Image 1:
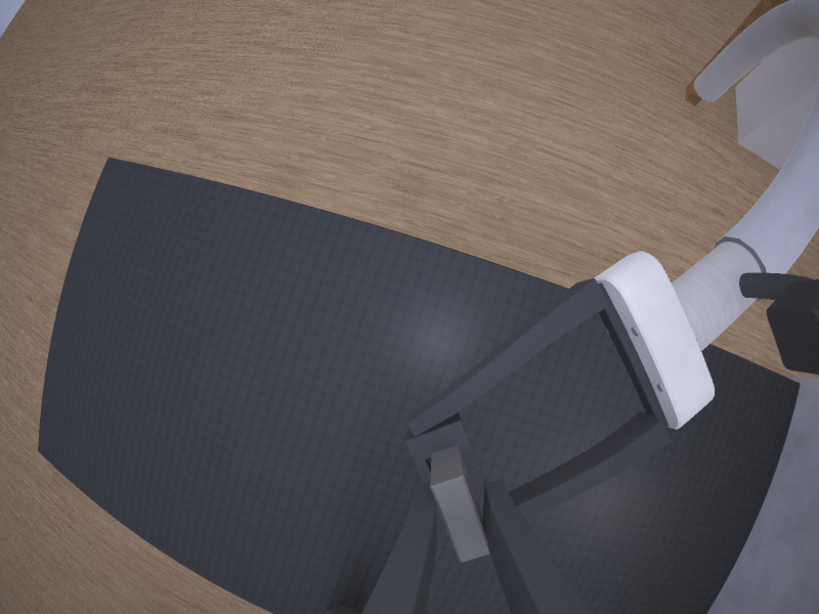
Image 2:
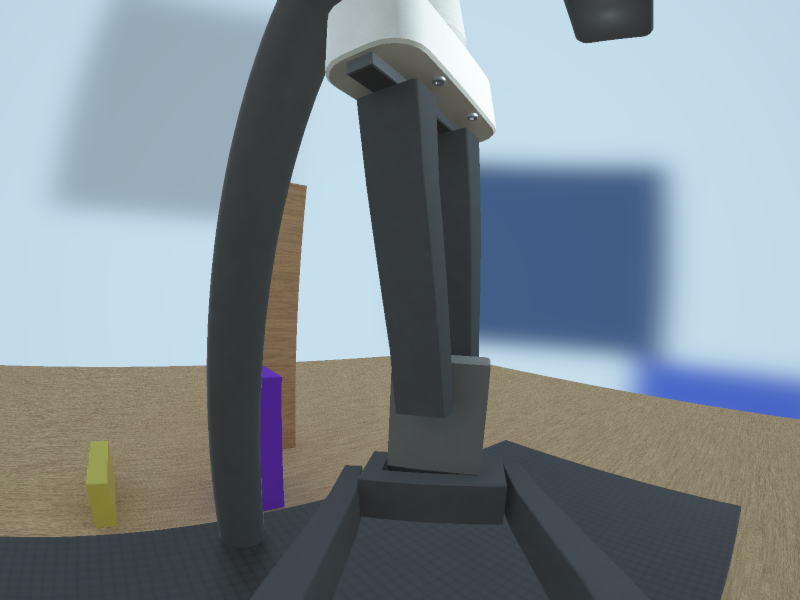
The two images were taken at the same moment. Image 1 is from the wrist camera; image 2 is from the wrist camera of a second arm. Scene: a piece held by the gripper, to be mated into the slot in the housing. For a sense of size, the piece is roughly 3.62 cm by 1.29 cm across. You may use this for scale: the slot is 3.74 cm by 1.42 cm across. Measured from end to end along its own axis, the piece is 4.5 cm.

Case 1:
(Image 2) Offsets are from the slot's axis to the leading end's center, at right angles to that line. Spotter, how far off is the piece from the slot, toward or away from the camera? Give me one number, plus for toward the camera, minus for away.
+3.0 mm
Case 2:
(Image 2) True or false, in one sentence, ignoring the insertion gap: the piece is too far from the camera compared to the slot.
False, it is not too far from the camera.
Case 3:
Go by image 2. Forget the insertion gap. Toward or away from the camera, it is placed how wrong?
Too much toward the camera
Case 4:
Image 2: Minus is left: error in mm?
2.1 mm
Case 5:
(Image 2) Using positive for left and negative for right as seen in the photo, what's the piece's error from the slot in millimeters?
-2.1 mm
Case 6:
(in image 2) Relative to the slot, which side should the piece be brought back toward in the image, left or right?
Left
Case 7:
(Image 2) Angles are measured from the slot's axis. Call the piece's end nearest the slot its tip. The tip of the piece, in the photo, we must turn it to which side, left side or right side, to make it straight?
right
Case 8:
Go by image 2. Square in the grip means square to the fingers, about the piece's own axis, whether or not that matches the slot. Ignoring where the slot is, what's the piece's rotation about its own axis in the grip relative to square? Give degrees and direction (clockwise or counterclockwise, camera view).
19° counterclockwise
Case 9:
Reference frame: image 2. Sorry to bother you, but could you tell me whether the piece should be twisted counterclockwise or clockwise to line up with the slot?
Counterclockwise
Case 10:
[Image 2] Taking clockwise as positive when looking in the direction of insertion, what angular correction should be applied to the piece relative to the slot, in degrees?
-3°
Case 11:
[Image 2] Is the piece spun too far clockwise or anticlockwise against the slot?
clockwise
